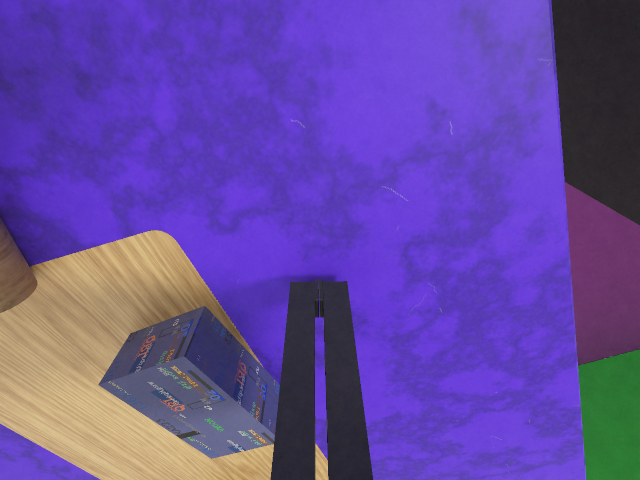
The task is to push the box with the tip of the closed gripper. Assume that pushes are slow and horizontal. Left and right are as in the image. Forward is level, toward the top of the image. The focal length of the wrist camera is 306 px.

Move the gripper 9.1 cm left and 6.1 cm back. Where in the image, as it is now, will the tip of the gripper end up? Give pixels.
(169, 364)

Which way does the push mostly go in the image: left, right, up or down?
left

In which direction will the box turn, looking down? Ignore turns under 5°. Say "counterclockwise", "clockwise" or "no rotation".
counterclockwise

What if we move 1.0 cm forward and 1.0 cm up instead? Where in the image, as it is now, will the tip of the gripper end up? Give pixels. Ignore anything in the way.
(319, 287)

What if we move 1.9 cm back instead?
(319, 314)

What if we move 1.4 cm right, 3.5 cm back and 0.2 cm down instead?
(342, 331)
